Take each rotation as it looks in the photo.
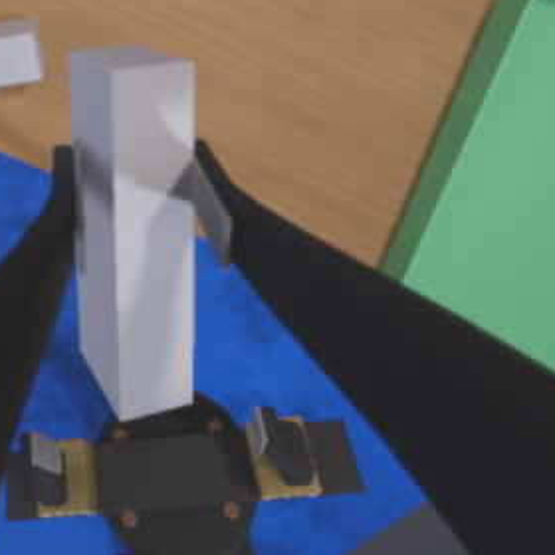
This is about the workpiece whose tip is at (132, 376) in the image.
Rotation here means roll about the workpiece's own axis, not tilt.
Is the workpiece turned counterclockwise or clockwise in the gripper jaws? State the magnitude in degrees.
counterclockwise, 17.8°
